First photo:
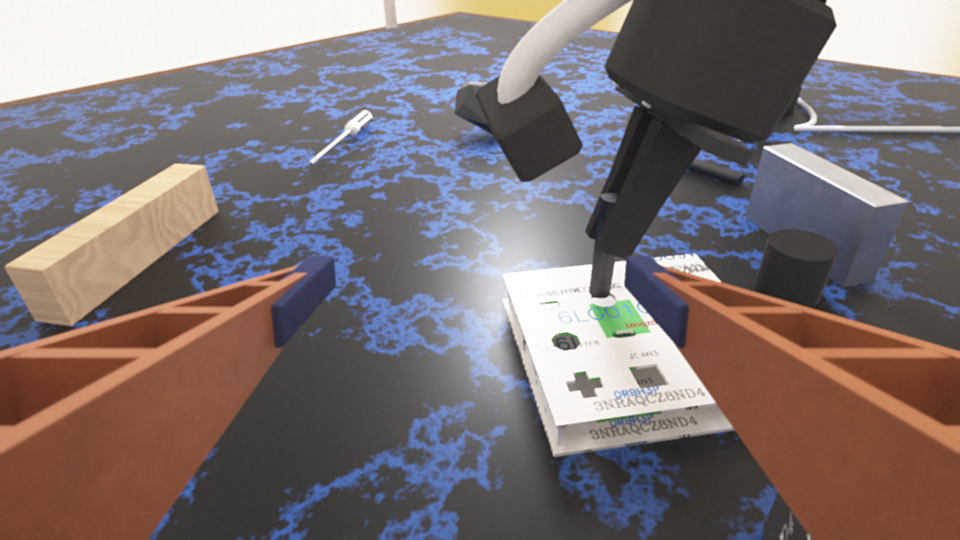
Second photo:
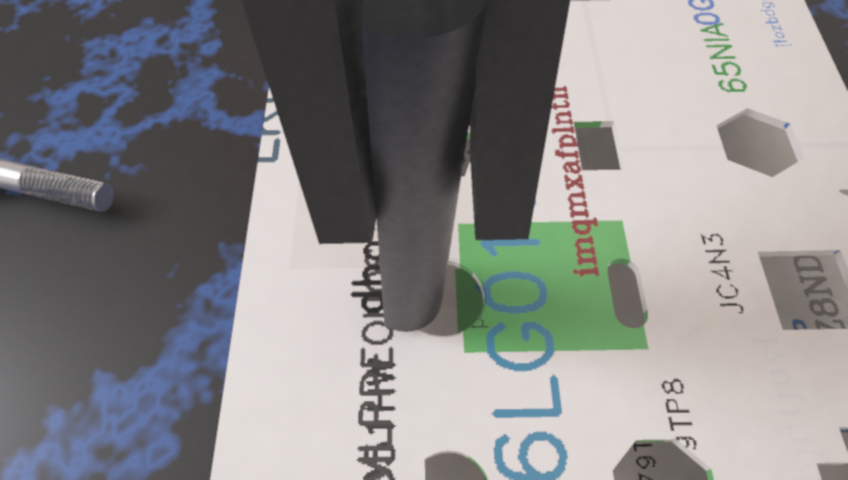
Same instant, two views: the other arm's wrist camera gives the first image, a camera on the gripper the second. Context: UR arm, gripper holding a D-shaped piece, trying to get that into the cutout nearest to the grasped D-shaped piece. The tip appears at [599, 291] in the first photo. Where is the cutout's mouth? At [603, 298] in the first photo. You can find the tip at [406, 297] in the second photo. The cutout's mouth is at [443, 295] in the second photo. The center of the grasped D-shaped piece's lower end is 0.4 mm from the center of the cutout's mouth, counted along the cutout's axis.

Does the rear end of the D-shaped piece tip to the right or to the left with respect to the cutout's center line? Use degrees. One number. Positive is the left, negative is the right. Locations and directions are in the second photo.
-3
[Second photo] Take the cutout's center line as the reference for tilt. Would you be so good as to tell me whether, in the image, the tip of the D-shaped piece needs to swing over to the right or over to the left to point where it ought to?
It needs to swing 3° over to the right.
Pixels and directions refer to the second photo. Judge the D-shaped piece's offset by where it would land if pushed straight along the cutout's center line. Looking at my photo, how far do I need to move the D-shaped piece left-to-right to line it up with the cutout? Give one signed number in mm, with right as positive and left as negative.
+6 mm
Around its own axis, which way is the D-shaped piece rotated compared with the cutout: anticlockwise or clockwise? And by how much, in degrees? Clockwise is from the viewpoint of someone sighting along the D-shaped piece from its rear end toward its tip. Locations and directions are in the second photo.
1 degree clockwise
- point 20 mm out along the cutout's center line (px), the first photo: [607, 265]
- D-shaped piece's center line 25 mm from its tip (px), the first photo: [605, 251]
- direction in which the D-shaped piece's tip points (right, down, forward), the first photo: [0.02, 0.81, 0.59]
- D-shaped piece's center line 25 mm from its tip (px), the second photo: [407, 212]
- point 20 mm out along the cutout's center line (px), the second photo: [444, 231]
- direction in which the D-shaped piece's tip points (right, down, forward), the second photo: [-0.03, 0.48, 0.88]
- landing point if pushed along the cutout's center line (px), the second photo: [406, 298]
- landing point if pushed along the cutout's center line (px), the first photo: [599, 292]
